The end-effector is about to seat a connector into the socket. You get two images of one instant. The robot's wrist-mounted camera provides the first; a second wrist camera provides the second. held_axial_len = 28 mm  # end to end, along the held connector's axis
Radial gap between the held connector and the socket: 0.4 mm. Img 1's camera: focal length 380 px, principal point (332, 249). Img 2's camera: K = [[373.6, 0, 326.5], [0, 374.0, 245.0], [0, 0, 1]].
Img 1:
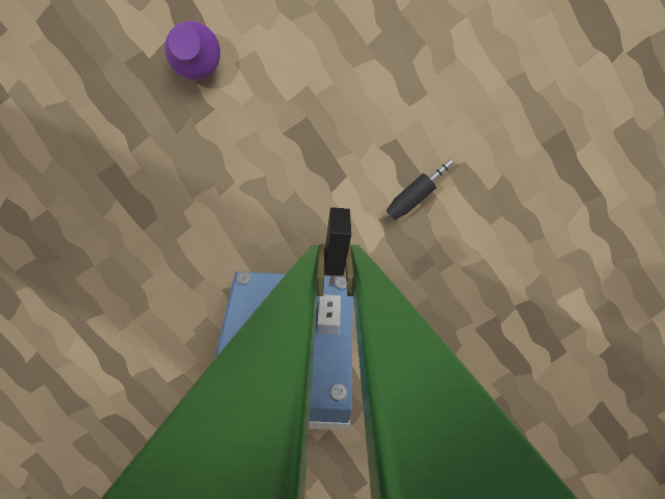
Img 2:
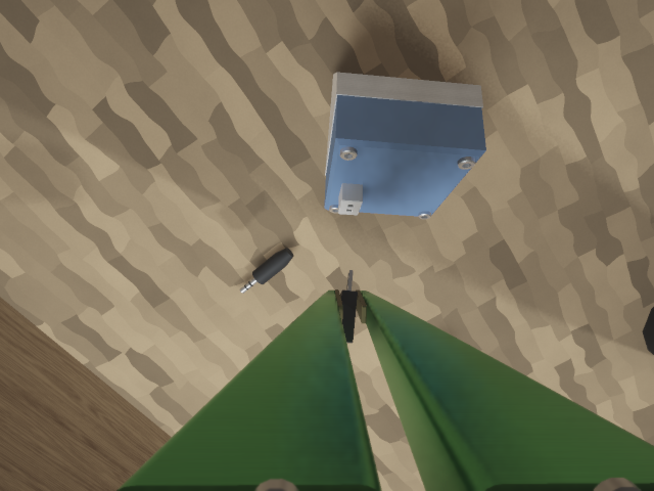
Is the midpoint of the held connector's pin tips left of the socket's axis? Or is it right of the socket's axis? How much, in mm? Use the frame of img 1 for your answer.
0.2 mm left

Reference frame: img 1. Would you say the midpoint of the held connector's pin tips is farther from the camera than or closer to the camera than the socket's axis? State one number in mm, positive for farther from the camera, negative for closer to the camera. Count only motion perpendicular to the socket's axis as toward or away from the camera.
-5.4

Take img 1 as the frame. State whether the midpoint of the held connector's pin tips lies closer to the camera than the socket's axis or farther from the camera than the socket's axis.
Closer

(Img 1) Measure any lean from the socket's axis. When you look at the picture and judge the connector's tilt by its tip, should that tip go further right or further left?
The tip should go further right.

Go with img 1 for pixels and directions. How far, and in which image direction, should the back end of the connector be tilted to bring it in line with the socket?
3° to the left

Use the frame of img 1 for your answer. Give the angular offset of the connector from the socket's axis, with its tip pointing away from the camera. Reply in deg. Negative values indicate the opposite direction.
-4

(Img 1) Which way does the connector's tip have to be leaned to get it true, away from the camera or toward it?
Away
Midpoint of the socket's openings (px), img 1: (329, 309)
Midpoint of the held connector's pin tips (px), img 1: (331, 278)
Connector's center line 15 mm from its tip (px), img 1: (335, 250)
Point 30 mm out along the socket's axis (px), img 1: (332, 267)
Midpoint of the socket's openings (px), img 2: (349, 208)
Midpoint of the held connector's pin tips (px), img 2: (350, 271)
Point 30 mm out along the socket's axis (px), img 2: (348, 273)
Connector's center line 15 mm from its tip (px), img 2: (347, 308)
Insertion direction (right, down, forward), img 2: [0.04, -0.94, 0.33]
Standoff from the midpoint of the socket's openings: 30.8 mm
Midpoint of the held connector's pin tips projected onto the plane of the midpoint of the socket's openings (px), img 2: (352, 203)
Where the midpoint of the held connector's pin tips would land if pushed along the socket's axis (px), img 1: (328, 320)

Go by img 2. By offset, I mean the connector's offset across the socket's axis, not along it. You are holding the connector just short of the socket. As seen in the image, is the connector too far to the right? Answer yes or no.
Yes

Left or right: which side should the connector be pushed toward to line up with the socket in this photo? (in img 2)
left

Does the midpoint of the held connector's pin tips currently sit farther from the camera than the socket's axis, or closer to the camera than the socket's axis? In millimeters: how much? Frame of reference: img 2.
5.3 mm closer

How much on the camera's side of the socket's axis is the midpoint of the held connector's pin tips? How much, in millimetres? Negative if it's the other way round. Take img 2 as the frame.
5.3
